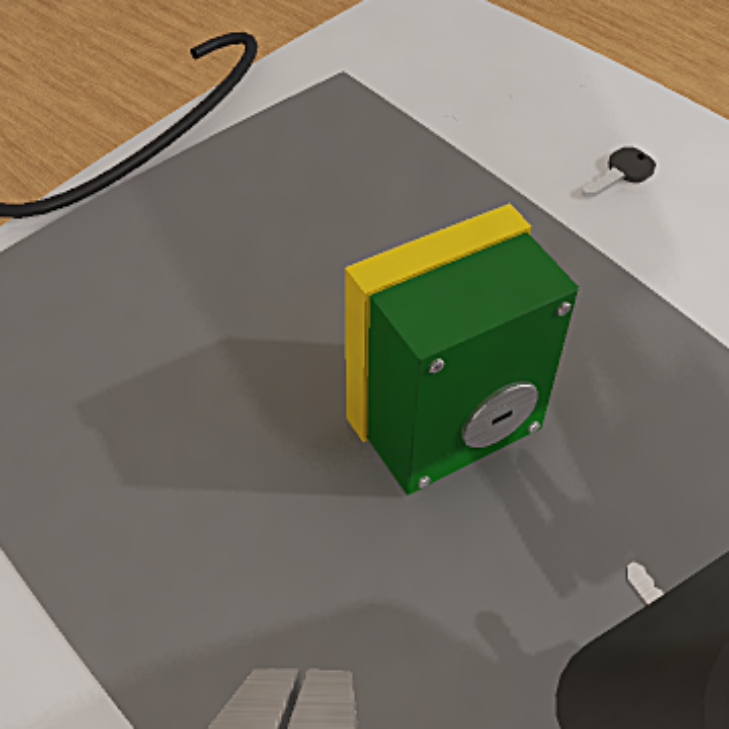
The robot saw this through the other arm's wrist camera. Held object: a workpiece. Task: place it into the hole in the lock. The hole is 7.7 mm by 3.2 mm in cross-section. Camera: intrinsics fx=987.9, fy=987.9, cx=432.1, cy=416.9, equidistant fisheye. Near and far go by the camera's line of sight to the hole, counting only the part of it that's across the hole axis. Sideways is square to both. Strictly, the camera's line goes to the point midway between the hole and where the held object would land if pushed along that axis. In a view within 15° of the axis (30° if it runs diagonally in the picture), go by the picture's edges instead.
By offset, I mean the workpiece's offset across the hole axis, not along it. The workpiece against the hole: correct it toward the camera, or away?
away
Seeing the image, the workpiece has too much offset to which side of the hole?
The right
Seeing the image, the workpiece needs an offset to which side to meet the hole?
The left
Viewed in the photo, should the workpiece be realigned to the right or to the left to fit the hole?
Left
